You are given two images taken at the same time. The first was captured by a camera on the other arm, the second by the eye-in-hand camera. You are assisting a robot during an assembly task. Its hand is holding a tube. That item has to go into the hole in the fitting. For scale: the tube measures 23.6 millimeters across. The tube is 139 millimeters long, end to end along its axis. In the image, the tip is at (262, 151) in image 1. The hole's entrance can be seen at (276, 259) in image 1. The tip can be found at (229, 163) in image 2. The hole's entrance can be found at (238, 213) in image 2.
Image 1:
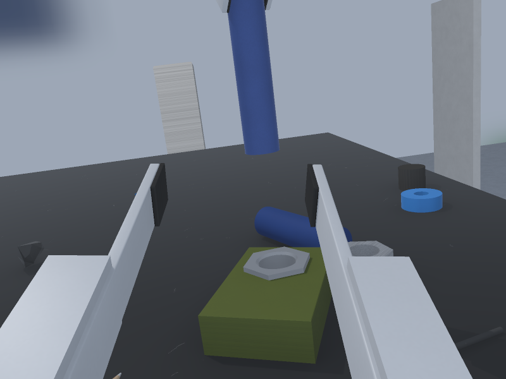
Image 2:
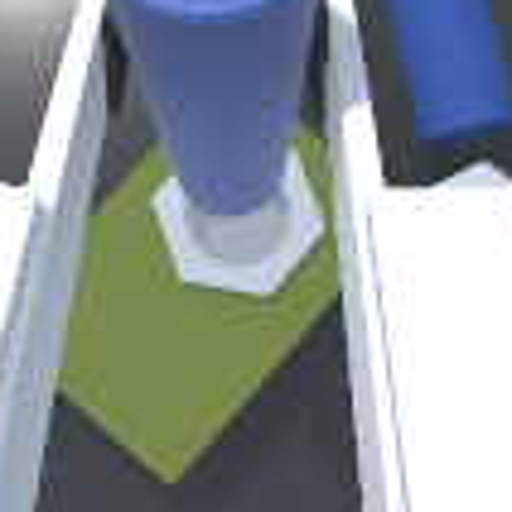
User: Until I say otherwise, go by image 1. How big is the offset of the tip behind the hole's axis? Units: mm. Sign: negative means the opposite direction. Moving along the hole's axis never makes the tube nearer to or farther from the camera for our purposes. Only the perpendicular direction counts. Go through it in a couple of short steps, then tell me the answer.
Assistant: Tip at (262, 151), hole at (276, 259)
Gap along the axis ≈ 80.0 mm
Pushed straight in, it lands at (275, 260)
Its miss has a component of 0.0 px away from the viewer
Scale that way ≈ 0.56 px/mm
Offset = 0.0 / 0.56 = 0.0 mm
Answer: 0.0
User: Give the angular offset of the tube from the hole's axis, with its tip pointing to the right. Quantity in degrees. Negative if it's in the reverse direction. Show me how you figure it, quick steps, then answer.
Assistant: Tip at (262, 151)
50 mm back along its center line: (253, 76)
If it were straight, that would be at (253, 76)
The difference has a component of 0.0 px to the right
At about 1.54 px/mm, that's 0.0 / 1.54 = 0.0 mm
Its top leans asin(0.0 / 50) = 0° that way
Answer: 0
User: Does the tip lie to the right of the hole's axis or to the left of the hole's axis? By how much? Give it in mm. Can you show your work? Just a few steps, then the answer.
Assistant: Tip at (262, 151), hole at (276, 259)
Gap along the axis ≈ 80.0 mm
Pushed straight in, it lands at (275, 260)
Its miss has a component of 1.8 px to the left
Scale that way ≈ 1.38 px/mm
Offset = 1.8 / 1.38 = 1.3 mm
Answer: 1.3 mm left
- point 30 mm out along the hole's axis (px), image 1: (272, 220)
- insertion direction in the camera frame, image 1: [0.12, 0.96, 0.24]
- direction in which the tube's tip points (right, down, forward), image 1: [0.12, 0.96, 0.24]
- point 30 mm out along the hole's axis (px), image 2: (237, 198)
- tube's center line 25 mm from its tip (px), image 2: (227, 140)
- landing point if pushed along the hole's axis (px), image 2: (234, 212)
